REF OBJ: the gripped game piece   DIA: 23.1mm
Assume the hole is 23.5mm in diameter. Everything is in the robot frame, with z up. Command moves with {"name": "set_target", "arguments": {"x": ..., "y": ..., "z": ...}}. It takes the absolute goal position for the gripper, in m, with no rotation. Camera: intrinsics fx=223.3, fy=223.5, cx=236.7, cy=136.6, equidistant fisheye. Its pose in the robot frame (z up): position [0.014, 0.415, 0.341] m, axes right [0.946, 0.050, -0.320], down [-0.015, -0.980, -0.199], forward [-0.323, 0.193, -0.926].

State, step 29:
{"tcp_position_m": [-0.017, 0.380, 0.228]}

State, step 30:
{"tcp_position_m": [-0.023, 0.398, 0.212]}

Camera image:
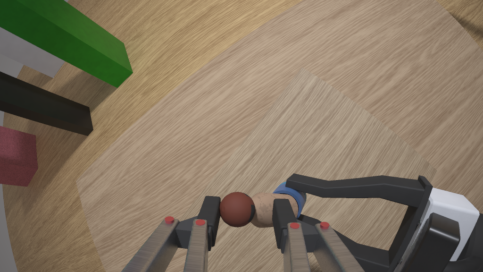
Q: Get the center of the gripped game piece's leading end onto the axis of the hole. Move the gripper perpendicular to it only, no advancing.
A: {"name": "set_target", "arguments": {"x": -0.026, "y": 0.397, "z": 0.211}}
